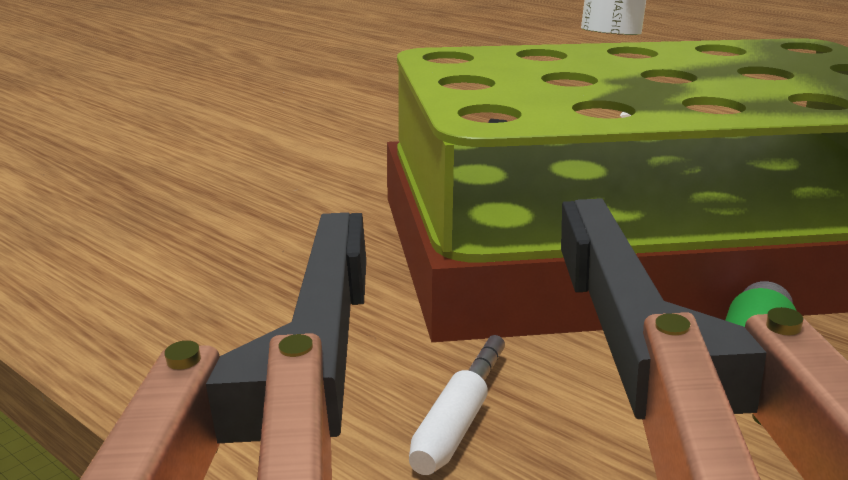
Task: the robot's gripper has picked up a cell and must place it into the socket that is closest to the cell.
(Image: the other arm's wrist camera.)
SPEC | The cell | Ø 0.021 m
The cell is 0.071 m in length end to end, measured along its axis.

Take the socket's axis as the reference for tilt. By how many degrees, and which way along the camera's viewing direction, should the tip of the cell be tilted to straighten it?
8° away from the camera
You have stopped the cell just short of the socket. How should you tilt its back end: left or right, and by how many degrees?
Left, 2°
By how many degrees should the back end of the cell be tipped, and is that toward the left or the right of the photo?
2°, toward the left.
